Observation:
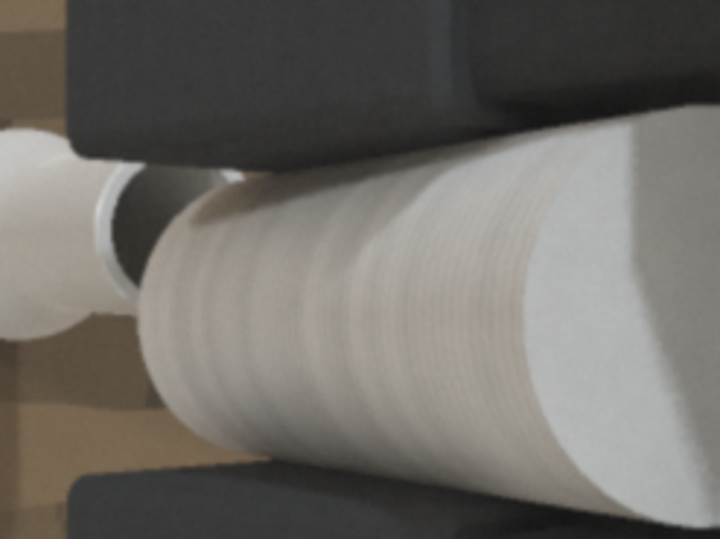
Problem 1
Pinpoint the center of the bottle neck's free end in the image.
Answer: [178, 229]
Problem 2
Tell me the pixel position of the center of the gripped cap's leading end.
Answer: [265, 316]
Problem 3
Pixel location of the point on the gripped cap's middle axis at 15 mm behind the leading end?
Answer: [444, 316]
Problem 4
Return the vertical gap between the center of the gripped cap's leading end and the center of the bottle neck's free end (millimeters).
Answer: 11.6 mm
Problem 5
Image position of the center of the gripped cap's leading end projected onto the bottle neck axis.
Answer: [282, 226]
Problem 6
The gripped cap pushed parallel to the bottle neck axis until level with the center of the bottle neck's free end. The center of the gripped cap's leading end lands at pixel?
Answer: [164, 309]
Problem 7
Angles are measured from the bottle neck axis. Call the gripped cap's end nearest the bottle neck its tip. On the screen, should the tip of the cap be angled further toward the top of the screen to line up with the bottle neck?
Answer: Yes
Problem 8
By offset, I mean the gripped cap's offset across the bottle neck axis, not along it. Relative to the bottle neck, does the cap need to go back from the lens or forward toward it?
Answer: Back from the lens, 0.8 mm.
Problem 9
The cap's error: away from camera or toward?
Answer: Toward the camera.
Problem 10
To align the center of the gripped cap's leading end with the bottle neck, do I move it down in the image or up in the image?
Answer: up
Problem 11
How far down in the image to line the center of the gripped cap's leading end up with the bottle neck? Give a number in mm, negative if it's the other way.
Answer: -4.5
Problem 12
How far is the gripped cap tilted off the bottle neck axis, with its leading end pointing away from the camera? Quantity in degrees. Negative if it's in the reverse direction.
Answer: +0.1
